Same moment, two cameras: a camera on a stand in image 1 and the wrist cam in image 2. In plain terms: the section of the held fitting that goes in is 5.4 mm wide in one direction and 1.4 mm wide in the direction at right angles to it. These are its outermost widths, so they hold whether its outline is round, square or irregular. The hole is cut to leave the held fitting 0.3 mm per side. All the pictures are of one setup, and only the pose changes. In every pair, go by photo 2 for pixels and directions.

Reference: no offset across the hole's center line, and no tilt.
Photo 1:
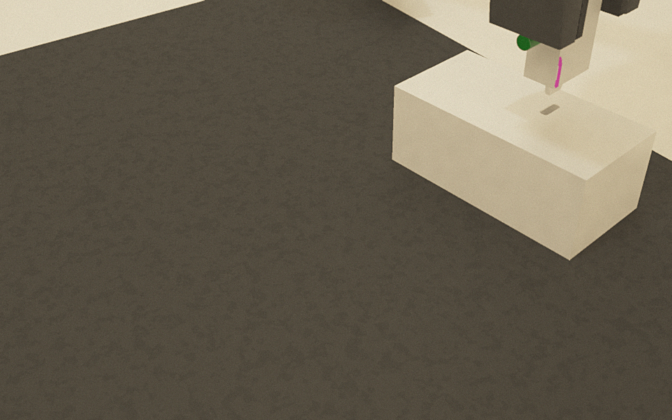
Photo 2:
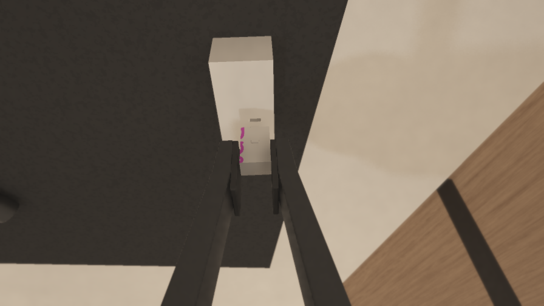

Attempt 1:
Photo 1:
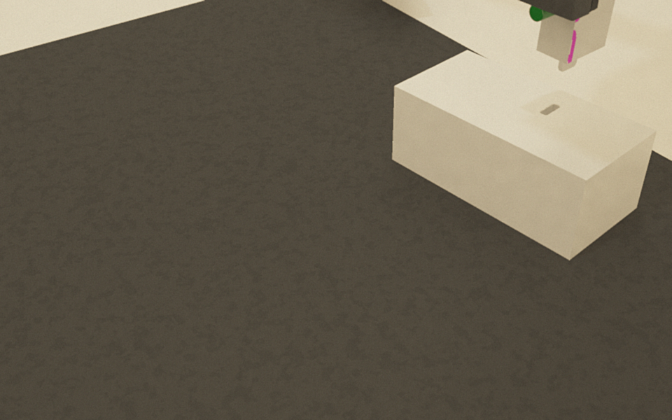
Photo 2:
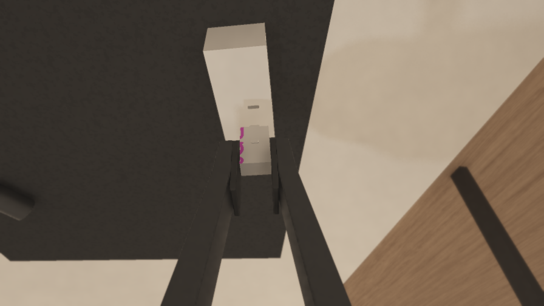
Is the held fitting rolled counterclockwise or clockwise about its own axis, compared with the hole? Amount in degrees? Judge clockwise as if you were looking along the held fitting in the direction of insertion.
clockwise, 3°
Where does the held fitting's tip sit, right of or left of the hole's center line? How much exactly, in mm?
right, 0.5 mm
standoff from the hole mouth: 11.8 mm

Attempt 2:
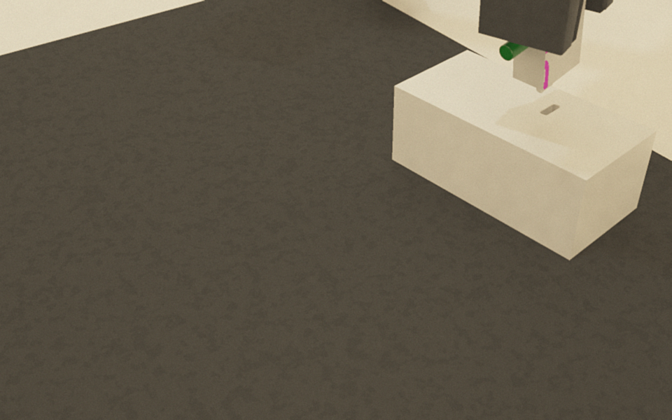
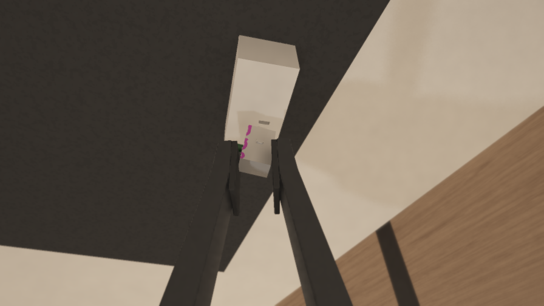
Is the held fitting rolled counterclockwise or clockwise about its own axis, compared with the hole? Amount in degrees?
0°
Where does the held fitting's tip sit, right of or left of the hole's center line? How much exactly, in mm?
left, 1.2 mm
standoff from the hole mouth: 5.8 mm

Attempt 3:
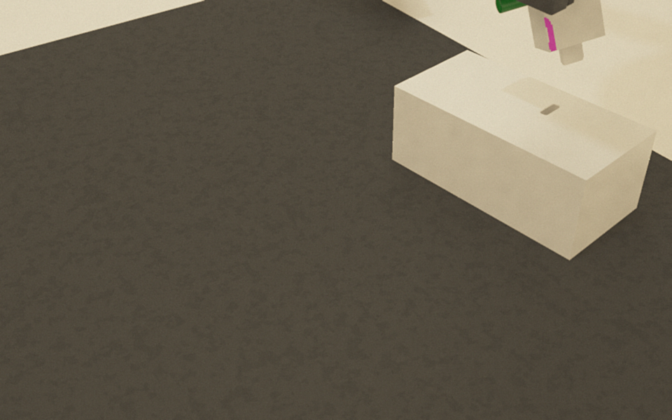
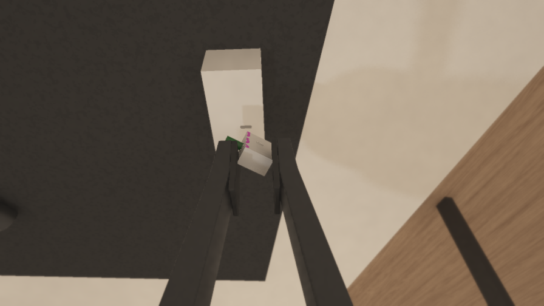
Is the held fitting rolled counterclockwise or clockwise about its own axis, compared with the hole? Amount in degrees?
clockwise, 30°
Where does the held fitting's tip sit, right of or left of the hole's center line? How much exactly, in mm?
right, 5.2 mm
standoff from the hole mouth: 10.8 mm

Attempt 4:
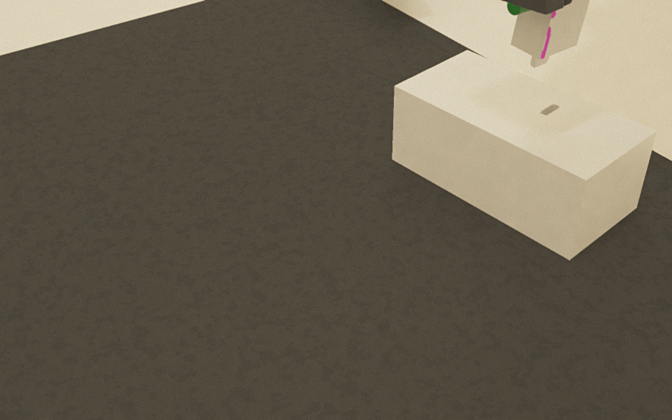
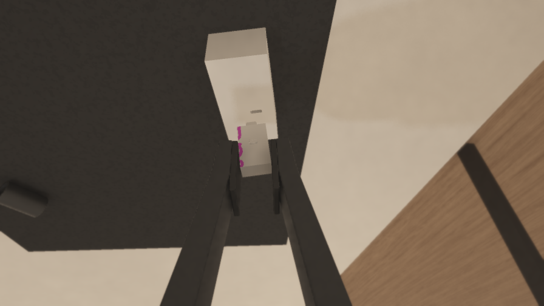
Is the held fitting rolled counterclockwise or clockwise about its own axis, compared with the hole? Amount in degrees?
clockwise, 2°
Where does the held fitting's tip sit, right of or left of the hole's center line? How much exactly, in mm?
left, 2.6 mm
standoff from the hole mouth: 11.3 mm
